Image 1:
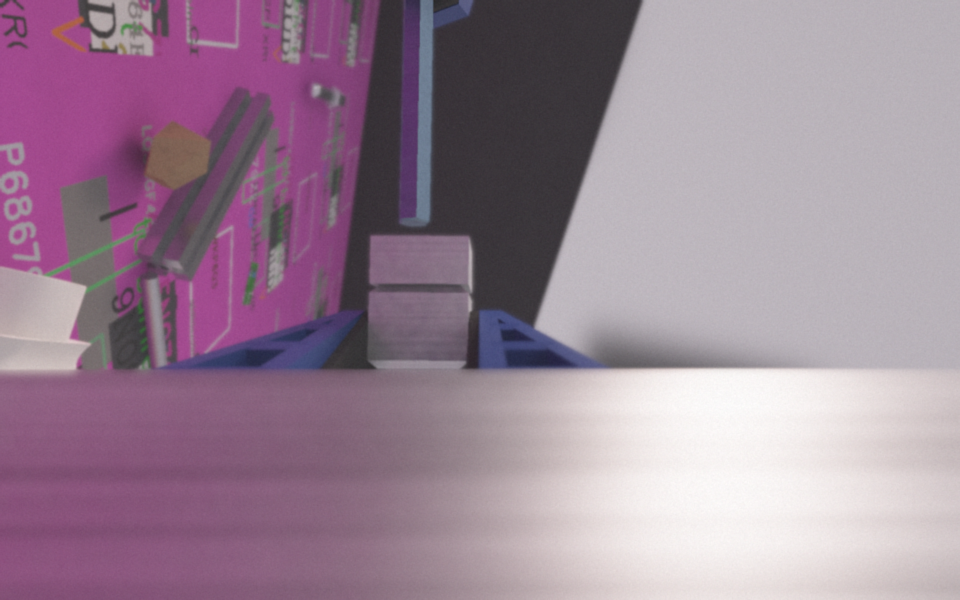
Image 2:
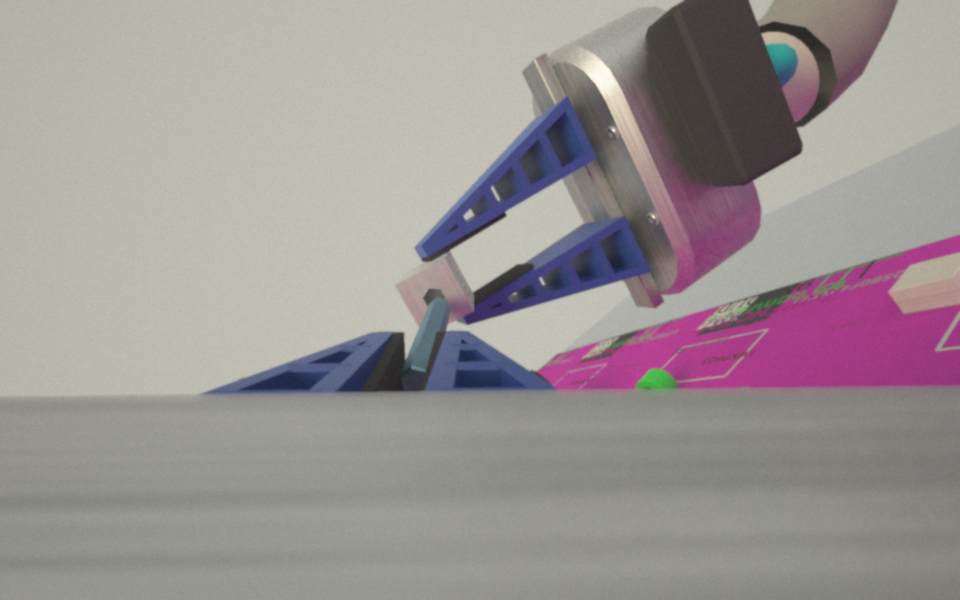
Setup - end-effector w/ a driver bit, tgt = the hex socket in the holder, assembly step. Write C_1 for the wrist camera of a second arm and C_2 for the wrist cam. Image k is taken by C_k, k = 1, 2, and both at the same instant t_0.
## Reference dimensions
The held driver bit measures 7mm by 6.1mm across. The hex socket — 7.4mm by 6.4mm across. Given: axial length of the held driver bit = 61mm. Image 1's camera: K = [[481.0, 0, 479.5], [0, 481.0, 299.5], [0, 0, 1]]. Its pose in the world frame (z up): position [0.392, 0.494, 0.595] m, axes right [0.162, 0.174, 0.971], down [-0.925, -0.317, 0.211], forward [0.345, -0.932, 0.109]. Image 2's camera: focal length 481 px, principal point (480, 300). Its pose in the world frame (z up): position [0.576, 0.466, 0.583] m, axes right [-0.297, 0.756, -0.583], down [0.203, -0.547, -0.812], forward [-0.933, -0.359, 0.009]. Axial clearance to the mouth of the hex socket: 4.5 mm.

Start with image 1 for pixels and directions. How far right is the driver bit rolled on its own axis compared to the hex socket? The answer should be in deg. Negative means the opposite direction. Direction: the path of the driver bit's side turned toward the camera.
-13

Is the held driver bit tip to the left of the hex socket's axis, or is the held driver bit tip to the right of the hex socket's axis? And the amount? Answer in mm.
2.6 mm left

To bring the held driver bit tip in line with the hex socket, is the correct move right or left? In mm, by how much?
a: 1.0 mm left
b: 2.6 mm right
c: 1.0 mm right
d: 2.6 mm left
b

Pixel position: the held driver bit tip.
(414, 223)

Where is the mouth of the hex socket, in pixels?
(425, 245)

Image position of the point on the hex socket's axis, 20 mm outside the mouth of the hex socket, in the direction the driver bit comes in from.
(427, 154)

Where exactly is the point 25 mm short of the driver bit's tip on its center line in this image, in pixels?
(416, 110)

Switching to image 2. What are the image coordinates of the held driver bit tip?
(439, 307)

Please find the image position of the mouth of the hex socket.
(434, 298)

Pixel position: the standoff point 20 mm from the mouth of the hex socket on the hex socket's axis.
(428, 314)

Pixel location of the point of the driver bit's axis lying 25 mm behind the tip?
(432, 329)

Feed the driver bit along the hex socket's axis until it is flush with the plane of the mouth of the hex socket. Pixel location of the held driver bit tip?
(440, 303)

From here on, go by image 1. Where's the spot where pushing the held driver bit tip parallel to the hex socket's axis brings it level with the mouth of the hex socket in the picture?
(413, 244)

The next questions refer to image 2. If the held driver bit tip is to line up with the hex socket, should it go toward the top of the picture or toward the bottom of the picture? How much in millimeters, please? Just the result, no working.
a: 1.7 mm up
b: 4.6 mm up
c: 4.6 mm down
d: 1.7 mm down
a

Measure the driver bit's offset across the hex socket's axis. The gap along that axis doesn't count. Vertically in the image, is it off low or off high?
Low

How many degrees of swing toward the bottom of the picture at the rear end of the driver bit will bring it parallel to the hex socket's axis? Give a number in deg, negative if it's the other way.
0
